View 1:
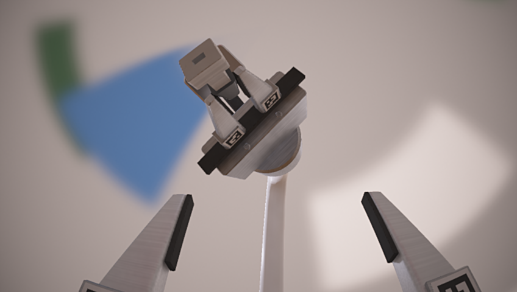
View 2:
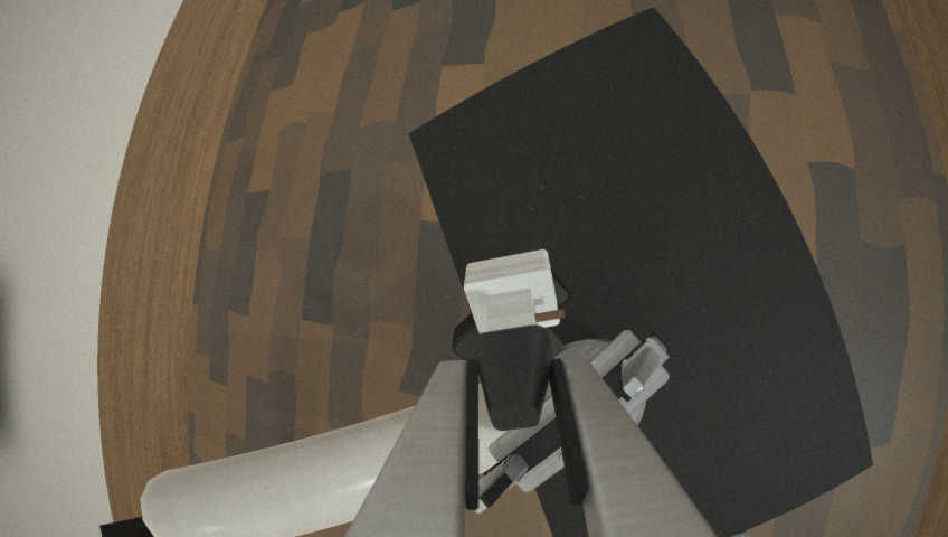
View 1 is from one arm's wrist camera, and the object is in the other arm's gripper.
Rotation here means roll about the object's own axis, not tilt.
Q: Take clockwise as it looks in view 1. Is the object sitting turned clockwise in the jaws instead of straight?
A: Yes
